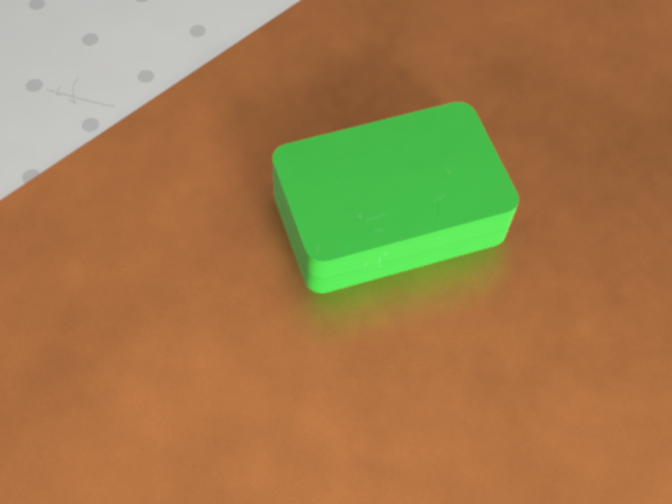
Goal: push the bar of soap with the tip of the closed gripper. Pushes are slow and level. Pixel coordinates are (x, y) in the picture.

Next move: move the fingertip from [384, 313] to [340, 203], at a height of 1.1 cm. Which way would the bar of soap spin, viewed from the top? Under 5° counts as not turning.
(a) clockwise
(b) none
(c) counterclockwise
a
